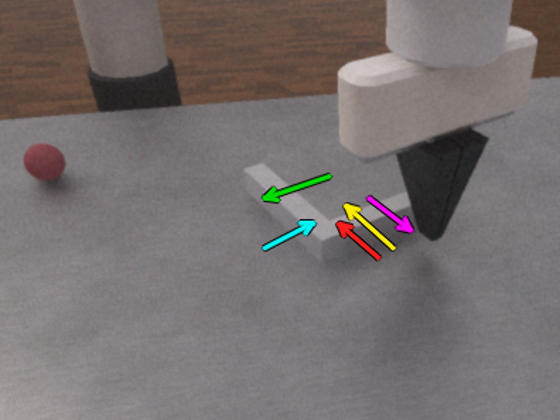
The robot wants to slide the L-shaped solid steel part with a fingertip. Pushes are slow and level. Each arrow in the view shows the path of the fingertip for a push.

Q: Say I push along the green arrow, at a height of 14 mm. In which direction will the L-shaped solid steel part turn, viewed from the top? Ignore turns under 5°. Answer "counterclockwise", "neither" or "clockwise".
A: counterclockwise
